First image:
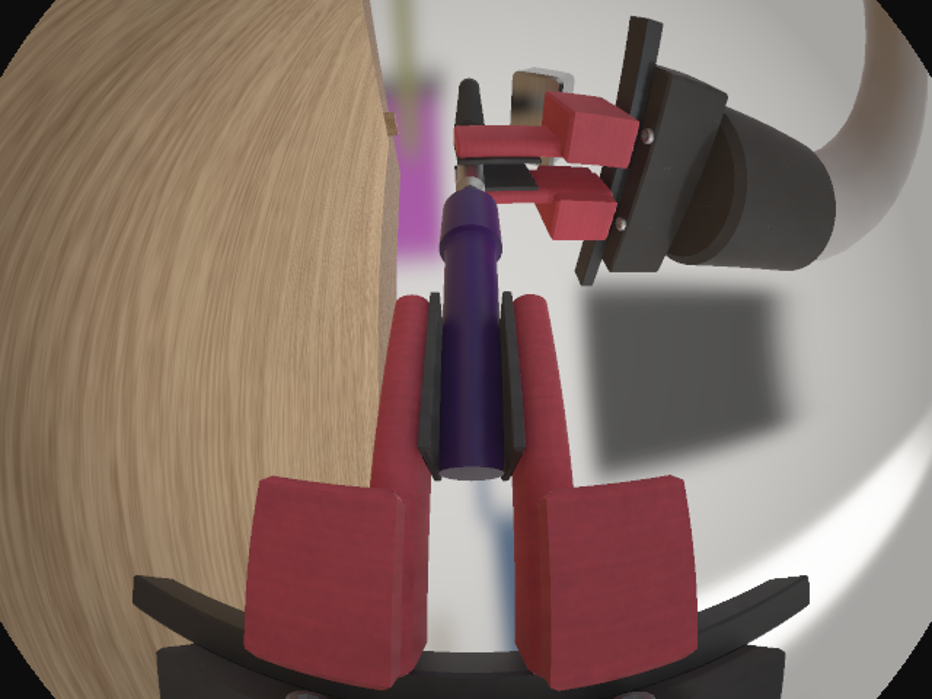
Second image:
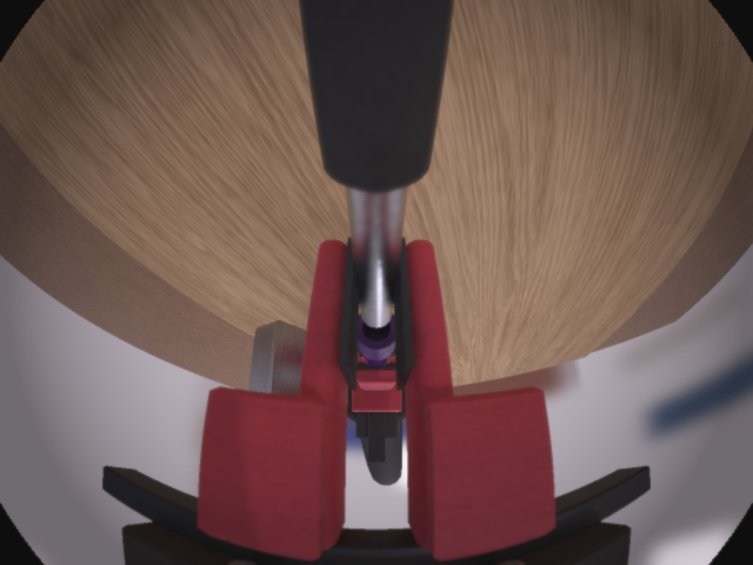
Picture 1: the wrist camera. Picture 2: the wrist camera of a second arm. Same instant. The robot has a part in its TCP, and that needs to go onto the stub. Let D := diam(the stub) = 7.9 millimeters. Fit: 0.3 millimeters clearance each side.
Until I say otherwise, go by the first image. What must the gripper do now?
It's lined up and straight, so guide it straight on.
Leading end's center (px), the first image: (470, 211)
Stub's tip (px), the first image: (470, 192)
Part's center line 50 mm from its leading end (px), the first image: (471, 405)
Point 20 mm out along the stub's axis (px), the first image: (470, 236)
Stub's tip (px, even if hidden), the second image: (376, 315)
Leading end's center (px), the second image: (376, 327)
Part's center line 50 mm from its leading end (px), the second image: (376, 361)
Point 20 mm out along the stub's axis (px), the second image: (376, 337)
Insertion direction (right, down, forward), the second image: [0.00, -0.48, -0.88]
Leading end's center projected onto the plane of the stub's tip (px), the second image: (376, 315)
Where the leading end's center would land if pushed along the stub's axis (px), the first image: (470, 192)
